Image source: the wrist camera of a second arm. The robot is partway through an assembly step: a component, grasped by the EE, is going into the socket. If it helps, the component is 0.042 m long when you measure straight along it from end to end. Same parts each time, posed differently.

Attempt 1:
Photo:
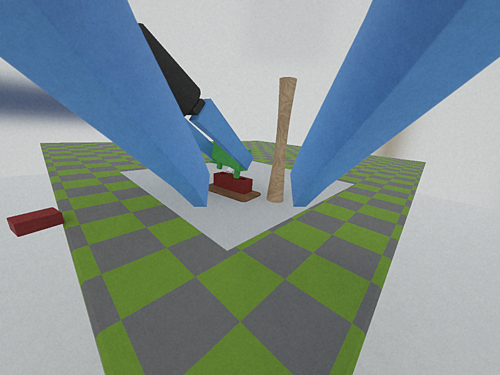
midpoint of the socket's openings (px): (232, 176)
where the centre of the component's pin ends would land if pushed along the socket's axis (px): (227, 175)

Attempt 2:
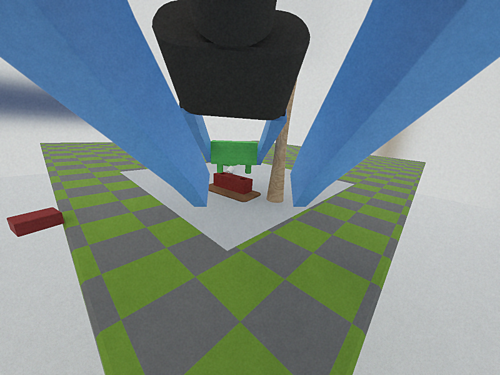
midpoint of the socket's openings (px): (232, 176)
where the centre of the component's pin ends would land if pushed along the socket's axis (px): (233, 177)
